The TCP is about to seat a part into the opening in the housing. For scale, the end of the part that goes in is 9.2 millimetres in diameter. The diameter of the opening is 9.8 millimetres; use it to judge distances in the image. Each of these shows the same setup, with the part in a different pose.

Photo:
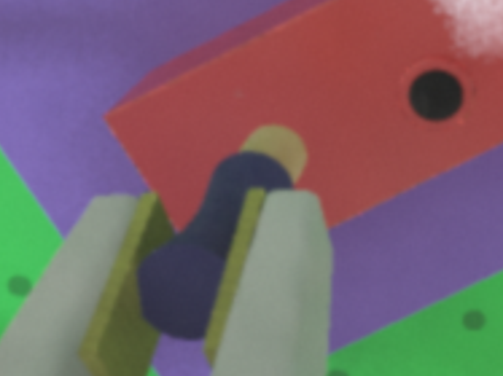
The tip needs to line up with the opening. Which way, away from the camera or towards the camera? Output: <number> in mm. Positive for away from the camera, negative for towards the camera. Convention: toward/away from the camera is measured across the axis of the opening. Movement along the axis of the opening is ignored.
-8.5
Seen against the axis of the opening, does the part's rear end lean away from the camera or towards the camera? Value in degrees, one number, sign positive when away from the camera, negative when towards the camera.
1

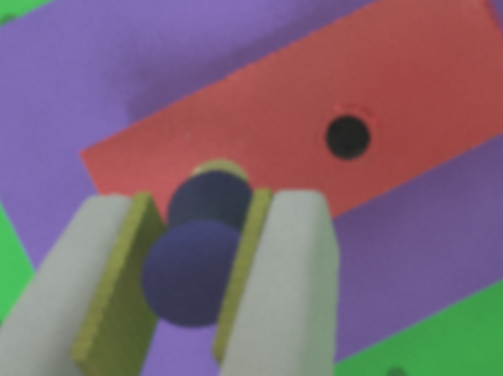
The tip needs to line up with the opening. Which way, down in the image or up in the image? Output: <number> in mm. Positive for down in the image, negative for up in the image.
4.2
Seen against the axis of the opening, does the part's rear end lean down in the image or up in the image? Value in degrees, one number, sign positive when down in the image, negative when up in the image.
-1

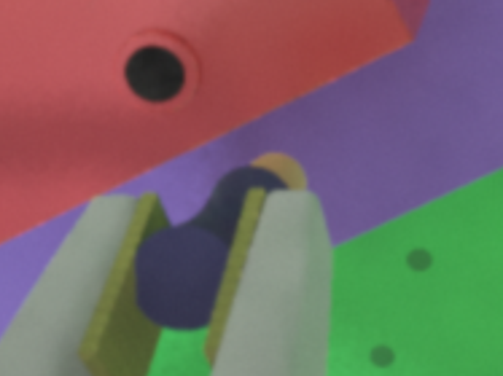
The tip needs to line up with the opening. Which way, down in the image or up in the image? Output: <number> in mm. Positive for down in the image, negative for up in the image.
-13.5
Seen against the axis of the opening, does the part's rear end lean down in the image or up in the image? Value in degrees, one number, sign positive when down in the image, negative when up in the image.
-10
